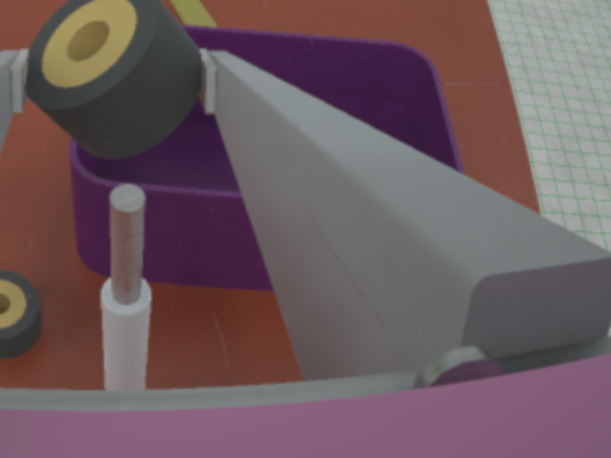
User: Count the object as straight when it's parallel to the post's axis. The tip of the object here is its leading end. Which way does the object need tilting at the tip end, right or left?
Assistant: Left

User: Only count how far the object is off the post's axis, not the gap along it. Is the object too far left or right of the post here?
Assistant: right

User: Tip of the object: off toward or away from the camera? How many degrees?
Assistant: Away, 5°

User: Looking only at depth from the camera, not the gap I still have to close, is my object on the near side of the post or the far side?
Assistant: It's on the far side.
